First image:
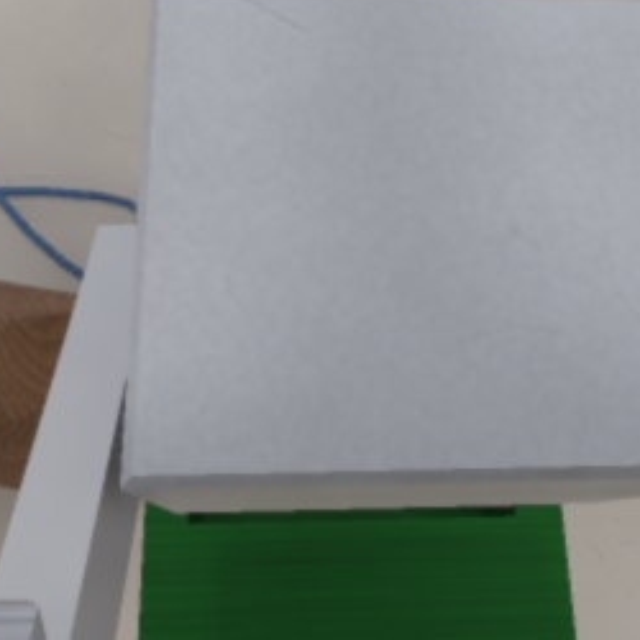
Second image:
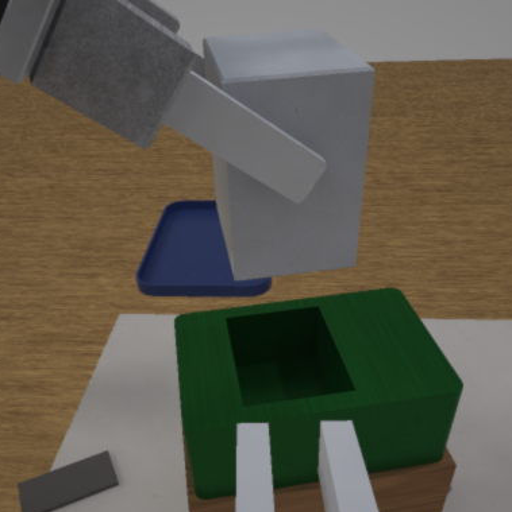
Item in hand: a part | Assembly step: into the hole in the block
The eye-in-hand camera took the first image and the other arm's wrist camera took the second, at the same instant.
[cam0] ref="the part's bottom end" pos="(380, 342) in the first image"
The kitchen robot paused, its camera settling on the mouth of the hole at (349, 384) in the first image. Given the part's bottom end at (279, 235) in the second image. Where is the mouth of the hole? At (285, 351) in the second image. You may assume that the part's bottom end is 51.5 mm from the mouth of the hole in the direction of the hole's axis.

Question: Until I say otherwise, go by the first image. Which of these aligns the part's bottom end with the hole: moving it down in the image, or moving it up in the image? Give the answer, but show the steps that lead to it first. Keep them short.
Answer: Lower end at (380, 342), hole at (349, 384)
Gap along the axis ≈ 51.5 mm
Pushed straight in, it lands at (349, 396)
Its miss has a component of 11.2 px down in the image
Scale that way ≈ 6.31 px/mm
Offset = 11.2 / 6.31 = 1.8 mm
Answer: up

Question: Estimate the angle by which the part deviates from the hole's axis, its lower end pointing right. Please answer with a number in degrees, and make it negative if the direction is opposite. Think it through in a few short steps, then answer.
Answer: Lower end at (380, 342)
50 mm back along its center line: (450, 232)
If it were straight, that would be at (443, 232)
The difference has a component of 6.9 px right
At about 12.54 px/mm, that's 6.9 / 12.54 = 0.6 mm
Its tail end leans asin(0.6 / 50) = 1° that way, so its lower end points left
Answer: -1

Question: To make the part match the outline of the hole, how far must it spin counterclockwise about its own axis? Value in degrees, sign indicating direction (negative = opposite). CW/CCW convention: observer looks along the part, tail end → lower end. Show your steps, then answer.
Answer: Across its lower end, its midline runs from (189, 344) to (567, 340)
Matched to the hole, that would run from (189, 344) to (567, 340)
So it's rolled about 0°
Answer: 0

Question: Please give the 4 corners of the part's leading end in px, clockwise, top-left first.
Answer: (194, 202), (550, 202), (585, 496), (183, 505)

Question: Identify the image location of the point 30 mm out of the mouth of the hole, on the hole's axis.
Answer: (365, 355)

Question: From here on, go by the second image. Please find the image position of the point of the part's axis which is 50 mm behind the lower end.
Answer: (278, 76)

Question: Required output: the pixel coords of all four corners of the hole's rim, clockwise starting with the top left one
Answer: (225, 318), (318, 306), (355, 390), (243, 406)

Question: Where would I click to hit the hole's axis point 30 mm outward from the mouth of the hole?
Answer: (284, 288)

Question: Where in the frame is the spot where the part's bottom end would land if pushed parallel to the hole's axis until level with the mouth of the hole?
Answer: (280, 351)
